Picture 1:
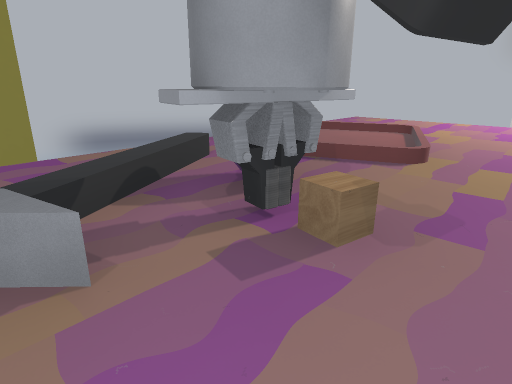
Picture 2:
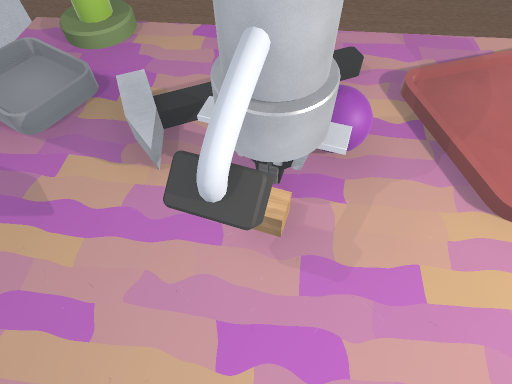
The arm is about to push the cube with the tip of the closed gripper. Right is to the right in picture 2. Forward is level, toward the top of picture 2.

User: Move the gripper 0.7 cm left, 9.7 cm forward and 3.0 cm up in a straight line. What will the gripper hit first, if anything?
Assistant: Nothing
